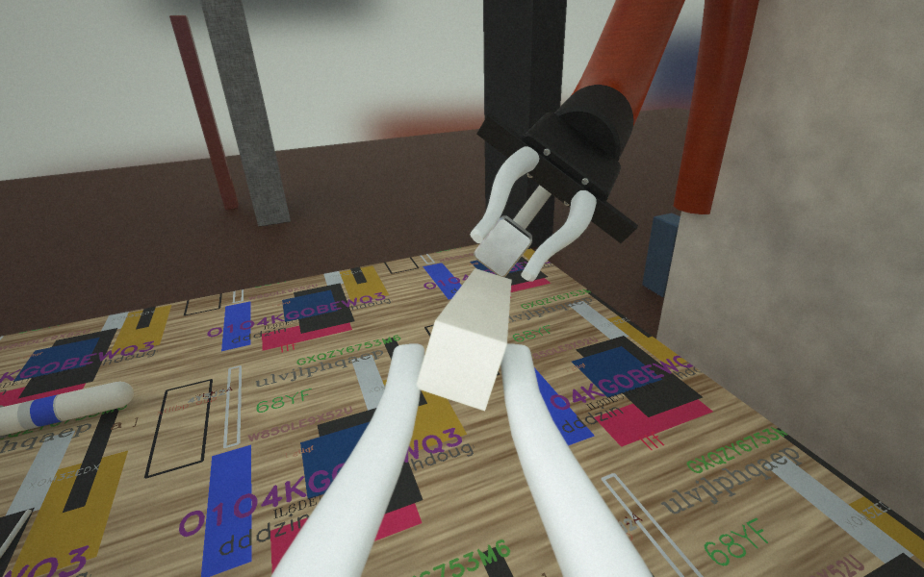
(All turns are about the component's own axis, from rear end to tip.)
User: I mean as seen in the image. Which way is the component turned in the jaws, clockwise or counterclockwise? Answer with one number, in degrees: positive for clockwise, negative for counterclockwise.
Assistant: +17
